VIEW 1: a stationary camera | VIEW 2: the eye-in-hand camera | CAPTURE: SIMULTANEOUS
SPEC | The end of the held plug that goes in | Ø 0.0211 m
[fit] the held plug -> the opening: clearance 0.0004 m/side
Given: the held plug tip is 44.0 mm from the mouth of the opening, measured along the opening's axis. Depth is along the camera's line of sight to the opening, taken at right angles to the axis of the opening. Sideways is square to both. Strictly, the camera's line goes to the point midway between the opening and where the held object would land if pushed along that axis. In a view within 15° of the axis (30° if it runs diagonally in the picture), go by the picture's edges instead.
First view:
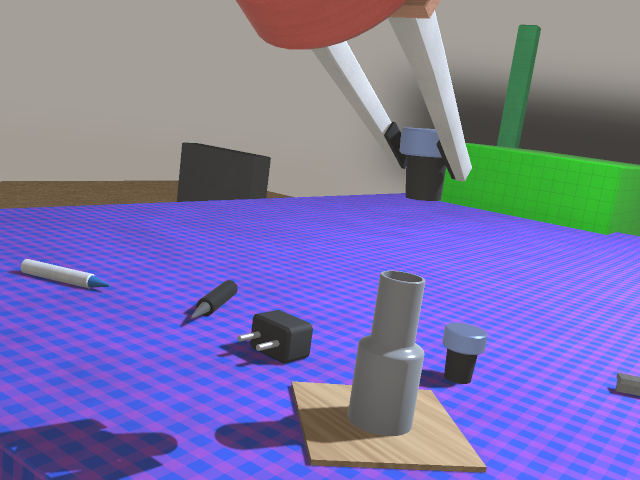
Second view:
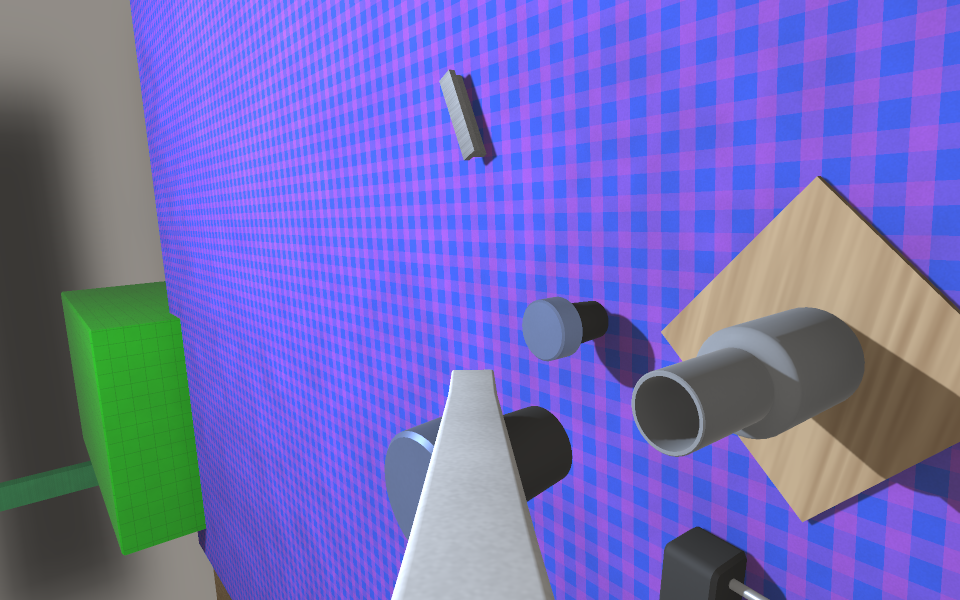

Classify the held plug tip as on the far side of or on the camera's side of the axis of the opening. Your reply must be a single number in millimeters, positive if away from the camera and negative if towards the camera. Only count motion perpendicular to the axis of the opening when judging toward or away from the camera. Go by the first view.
2
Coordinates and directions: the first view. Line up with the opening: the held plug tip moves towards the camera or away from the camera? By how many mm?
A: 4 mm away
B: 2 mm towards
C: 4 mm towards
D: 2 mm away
B
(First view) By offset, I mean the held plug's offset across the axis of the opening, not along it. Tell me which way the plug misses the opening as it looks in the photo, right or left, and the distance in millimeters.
Right, 4 millimeters
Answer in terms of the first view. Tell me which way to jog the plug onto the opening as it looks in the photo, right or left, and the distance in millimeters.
Left, 4 millimeters
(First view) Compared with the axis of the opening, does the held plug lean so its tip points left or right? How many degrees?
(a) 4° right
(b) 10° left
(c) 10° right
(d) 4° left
a
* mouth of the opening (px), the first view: (402, 276)
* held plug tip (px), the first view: (423, 198)
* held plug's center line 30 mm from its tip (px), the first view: (428, 142)
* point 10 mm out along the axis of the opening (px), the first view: (405, 258)
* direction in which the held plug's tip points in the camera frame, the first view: [-0.06, 0.98, 0.20]
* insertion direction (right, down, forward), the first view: [-0.13, 0.97, 0.19]
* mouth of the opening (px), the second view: (665, 413)
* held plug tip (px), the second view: (542, 443)
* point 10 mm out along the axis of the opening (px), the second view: (643, 422)
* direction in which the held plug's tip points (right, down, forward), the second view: [0.76, -0.18, 0.63]
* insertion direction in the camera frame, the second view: [0.79, -0.13, 0.59]
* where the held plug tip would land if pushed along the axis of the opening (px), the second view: (655, 402)
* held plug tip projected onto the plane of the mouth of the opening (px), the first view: (410, 276)
